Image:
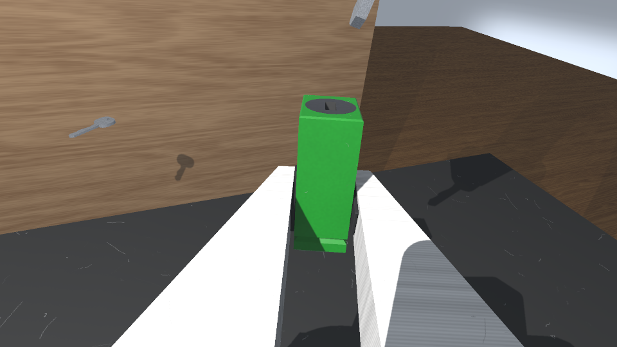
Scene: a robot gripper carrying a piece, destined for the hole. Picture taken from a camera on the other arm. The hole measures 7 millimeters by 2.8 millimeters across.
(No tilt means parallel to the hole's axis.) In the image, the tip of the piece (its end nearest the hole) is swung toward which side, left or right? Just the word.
left

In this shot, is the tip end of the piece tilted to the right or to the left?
It's tilted to the left.

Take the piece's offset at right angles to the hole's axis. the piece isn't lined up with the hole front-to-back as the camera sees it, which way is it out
back, away from the camera

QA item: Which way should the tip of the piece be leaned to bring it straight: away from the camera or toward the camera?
The tip should be leaned 11.4° toward the camera.

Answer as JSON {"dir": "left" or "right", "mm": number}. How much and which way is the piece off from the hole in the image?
{"dir": "right", "mm": 3.8}

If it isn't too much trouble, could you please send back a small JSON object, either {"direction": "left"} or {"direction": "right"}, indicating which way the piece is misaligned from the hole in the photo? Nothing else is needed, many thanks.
{"direction": "right"}

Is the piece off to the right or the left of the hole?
It's off to the right.
